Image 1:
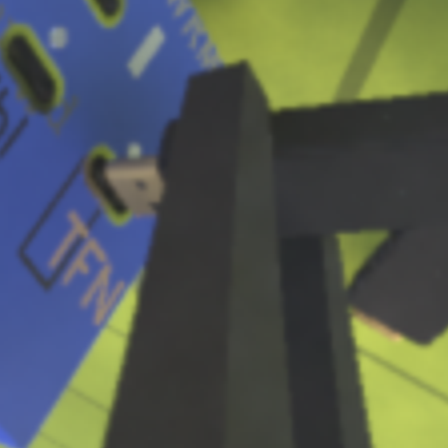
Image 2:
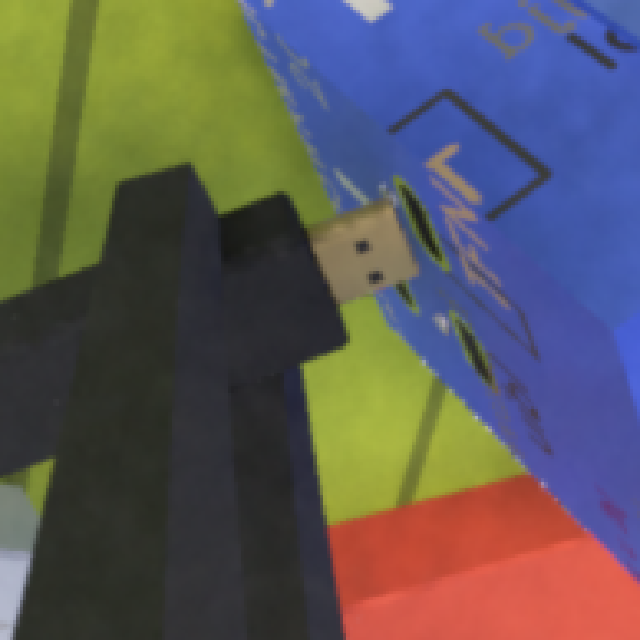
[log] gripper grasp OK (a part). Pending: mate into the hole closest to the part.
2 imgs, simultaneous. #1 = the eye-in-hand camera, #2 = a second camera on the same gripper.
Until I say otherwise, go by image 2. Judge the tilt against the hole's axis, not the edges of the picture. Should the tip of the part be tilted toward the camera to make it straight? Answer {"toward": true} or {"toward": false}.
{"toward": false}
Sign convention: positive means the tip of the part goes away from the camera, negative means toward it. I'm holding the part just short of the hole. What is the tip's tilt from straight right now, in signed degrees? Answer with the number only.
-12
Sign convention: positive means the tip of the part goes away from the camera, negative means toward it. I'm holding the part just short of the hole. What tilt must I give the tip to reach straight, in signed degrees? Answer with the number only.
12
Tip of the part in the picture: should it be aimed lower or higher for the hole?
higher
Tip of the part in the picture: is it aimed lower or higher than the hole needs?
lower
